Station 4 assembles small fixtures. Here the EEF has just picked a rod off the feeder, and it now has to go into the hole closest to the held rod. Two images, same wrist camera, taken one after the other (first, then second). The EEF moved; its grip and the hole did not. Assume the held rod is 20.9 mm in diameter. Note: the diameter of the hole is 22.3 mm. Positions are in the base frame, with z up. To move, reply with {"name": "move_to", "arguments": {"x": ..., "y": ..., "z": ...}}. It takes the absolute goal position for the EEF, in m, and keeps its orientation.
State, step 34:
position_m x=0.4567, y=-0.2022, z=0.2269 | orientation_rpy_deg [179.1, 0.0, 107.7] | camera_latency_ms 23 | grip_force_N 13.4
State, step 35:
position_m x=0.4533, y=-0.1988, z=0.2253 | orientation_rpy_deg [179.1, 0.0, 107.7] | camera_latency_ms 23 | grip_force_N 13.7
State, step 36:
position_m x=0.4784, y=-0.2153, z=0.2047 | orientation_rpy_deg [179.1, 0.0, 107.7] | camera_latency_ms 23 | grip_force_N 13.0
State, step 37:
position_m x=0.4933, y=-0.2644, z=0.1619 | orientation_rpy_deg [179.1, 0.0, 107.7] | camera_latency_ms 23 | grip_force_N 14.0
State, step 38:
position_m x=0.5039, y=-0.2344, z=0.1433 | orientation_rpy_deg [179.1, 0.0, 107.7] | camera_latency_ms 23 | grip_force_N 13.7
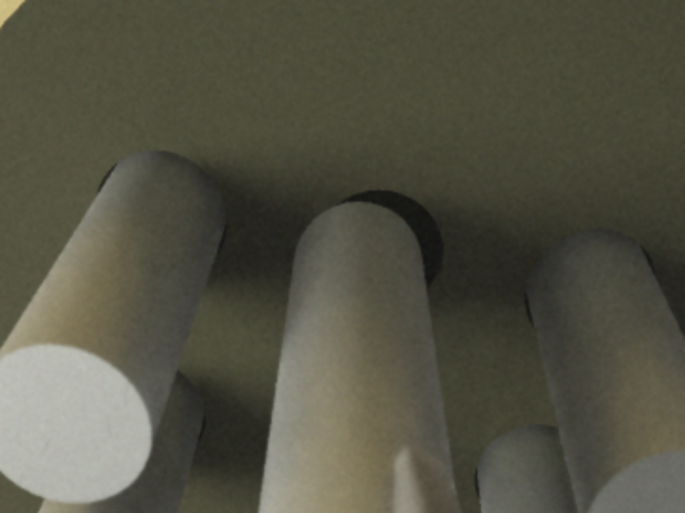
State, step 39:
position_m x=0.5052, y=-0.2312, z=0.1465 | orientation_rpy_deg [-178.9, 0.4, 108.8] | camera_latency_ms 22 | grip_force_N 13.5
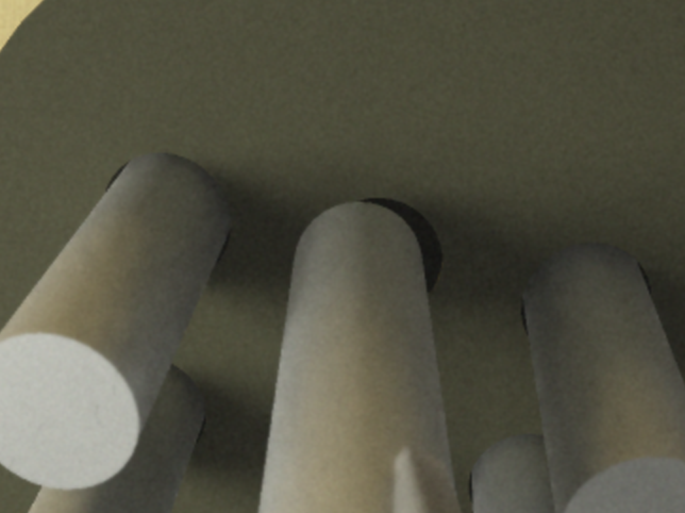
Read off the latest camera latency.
22 ms
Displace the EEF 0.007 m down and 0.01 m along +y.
{"name": "move_to", "arguments": {"x": 0.5052, "y": -0.2212, "z": 0.1395}}
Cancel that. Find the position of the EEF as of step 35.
x=0.4533, y=-0.1988, z=0.2253
